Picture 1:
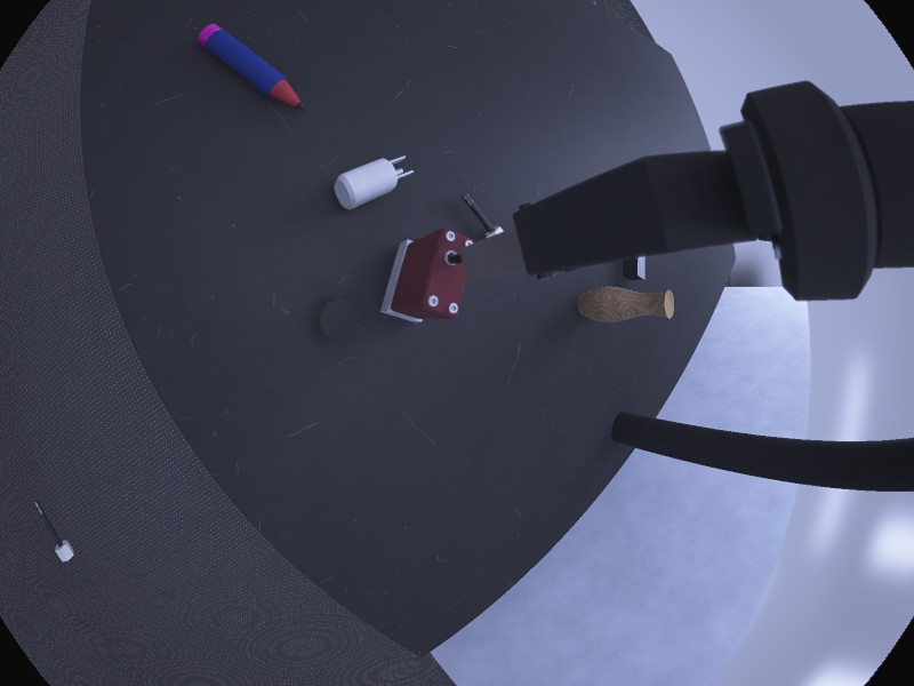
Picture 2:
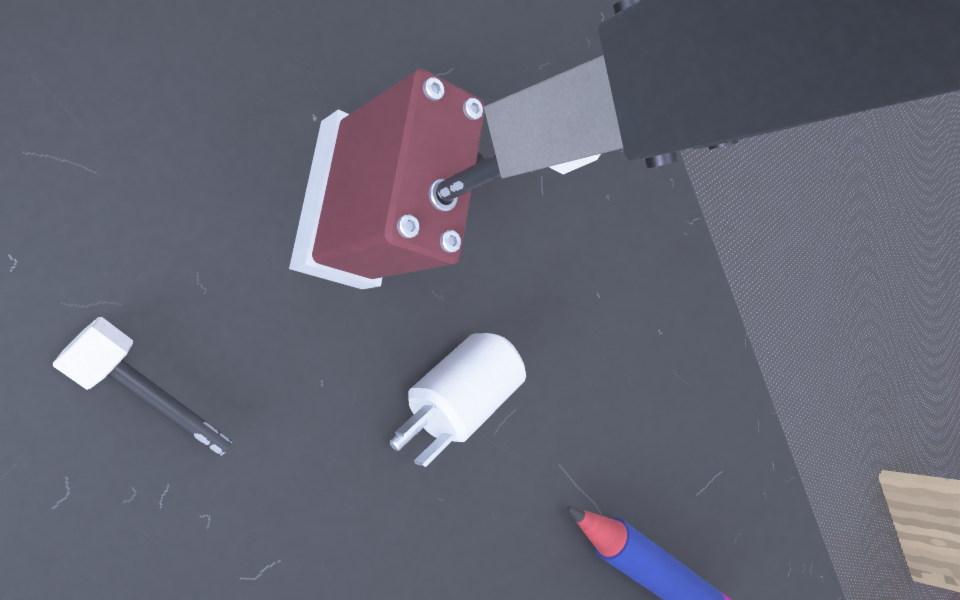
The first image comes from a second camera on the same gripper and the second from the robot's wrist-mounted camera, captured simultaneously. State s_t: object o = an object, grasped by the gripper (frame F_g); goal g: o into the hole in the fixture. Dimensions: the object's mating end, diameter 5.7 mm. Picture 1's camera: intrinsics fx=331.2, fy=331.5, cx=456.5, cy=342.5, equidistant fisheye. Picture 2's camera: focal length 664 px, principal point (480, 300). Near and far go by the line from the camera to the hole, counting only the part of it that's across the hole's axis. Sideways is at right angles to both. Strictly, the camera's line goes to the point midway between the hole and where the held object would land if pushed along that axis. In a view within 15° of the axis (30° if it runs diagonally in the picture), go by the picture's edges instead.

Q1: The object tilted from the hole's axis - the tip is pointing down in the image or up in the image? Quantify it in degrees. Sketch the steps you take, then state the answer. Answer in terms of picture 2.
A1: Tip at (445, 191)
20 mm back along its center line: (493, 167)
If it were straight, that would be at (489, 175)
The difference has a component of 6.6 px up in the image
At about 4.04 px/mm, that's 6.6 / 4.04 = 1.6 mm
Its back end leans asin(1.6 / 20) = 5° that way, so its tip points down in the image
Answer: Down, 5 degrees
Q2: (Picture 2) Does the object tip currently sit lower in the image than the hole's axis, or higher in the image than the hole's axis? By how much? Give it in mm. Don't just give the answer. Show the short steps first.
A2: Tip at (445, 191), hole at (445, 194)
Gap along the axis ≈ 0.5 mm
Pushed straight in, it lands at (444, 191)
Its miss has a component of 3.0 px up in the image
Scale that way ≈ 3.68 px/mm
Offset = 3.0 / 3.68 = 0.8 mm
Answer: Higher, 0.8 mm
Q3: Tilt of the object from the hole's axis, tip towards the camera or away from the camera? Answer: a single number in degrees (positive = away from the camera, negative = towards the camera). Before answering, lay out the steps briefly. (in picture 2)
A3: If it were straight, the object would be seen about 36° from end-on
It's seen about 42° from end-on
Its back end leans 42 - 36 = 6° away from the camera, so its tip points towards the camera
Answer: -6
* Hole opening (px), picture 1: (452, 257)
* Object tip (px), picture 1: (452, 258)
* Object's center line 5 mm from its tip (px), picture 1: (456, 258)
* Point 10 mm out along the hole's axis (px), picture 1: (461, 255)
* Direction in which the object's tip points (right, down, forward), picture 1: [-0.47, -0.18, 0.87]
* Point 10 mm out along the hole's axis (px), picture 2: (466, 187)
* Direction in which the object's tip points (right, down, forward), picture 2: [-0.64, 0.18, 0.75]
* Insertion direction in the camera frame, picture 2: [-0.60, 0.06, 0.80]
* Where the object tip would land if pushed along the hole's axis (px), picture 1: (452, 259)
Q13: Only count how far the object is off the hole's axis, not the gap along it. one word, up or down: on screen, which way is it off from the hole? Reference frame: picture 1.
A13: down
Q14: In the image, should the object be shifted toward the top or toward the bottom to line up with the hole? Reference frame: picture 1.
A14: Toward the top
